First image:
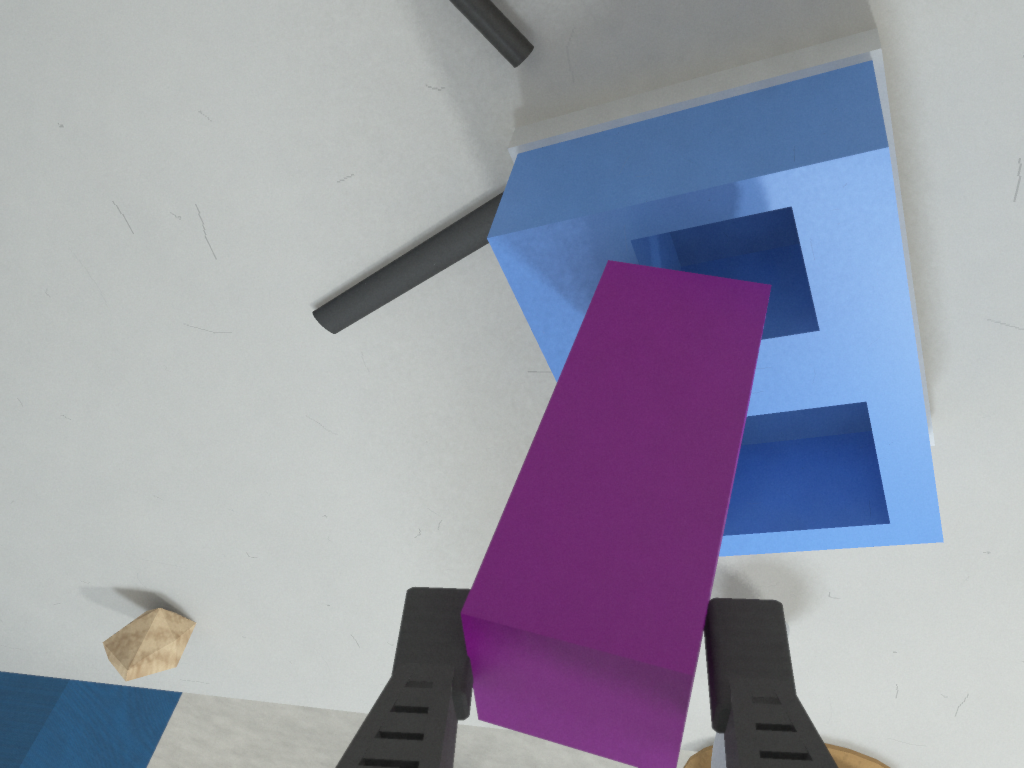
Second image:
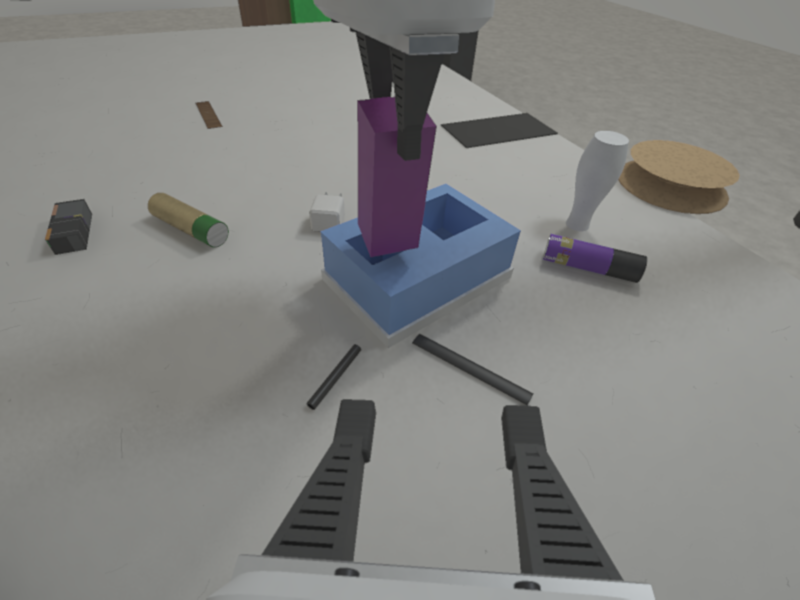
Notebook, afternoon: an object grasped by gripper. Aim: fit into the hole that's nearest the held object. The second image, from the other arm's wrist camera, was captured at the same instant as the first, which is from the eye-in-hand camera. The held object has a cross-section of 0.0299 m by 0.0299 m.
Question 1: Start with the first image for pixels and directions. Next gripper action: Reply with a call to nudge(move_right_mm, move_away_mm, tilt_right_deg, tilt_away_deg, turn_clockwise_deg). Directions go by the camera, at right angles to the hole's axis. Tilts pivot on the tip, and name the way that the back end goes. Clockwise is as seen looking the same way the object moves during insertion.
nudge(8.1, -3.1, 7, 1, -19)
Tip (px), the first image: (681, 333)
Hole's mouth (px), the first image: (726, 286)
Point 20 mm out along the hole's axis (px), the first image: (723, 353)
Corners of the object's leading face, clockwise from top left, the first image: (608, 260), (771, 284), (749, 402), (604, 375)
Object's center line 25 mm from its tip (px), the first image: (654, 424)
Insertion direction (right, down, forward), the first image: [0.19, -0.69, 0.69]
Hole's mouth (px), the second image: (378, 244)
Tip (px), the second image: (387, 235)
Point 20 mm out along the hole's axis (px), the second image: (378, 217)
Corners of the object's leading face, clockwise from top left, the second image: (357, 223), (402, 216), (418, 248), (370, 256)
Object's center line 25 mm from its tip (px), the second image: (389, 203)
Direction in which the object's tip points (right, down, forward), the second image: [-0.08, 0.62, 0.78]
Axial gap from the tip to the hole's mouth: 12 mm
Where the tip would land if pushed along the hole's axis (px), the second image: (387, 250)
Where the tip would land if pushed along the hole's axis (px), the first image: (685, 296)
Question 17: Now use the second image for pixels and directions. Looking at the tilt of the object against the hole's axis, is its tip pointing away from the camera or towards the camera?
Away
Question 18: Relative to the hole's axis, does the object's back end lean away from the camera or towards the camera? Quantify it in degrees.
7° towards
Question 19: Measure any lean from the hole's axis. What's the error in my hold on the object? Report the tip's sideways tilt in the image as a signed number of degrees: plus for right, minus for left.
-2°
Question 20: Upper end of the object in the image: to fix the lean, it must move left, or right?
left
